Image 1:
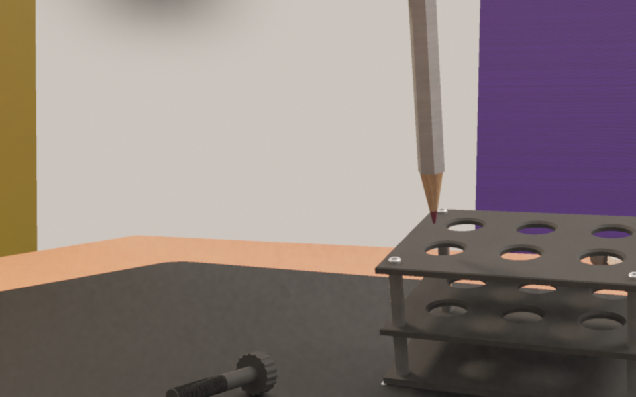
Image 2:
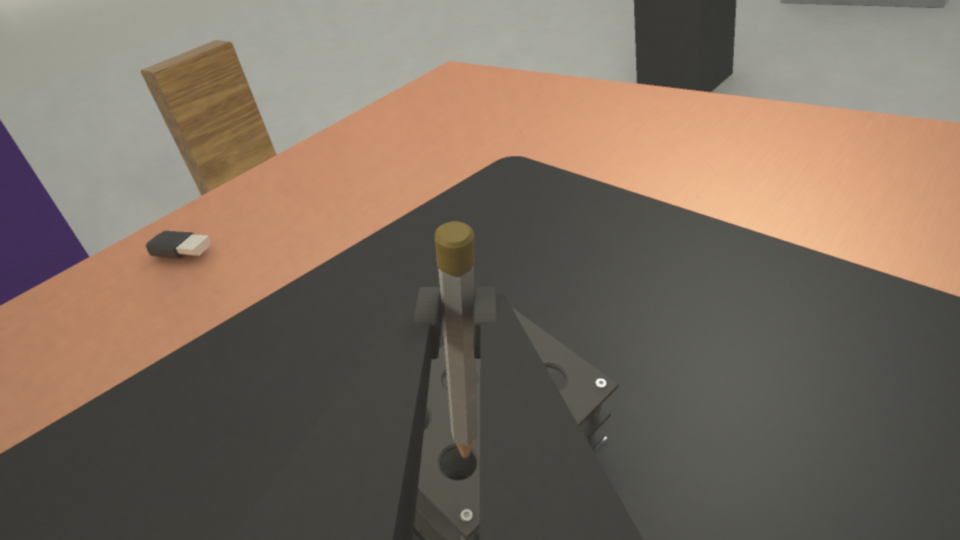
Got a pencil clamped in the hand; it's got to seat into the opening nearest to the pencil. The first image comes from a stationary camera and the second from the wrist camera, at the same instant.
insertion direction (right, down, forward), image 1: [0.09, 0.95, 0.28]
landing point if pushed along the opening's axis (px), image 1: (435, 252)
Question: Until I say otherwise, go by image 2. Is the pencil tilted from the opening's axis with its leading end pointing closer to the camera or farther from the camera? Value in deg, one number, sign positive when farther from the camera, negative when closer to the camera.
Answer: 0
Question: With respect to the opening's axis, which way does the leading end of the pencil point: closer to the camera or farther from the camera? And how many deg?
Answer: 0 deg
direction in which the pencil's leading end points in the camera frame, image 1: [0.09, 0.96, 0.28]
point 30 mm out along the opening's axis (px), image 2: (456, 421)
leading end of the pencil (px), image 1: (434, 223)
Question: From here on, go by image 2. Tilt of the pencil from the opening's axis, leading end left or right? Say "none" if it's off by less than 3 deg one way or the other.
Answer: none
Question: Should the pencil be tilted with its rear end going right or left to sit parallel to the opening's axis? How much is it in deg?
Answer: 0 deg
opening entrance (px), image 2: (458, 461)
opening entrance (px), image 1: (444, 247)
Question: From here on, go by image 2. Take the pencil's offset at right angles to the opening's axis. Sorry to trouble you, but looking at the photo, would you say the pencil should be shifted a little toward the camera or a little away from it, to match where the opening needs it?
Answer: away
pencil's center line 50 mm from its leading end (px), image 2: (461, 383)
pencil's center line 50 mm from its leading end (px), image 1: (426, 81)
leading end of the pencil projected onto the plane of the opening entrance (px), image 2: (466, 474)
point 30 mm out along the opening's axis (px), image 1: (440, 167)
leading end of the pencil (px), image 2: (465, 460)
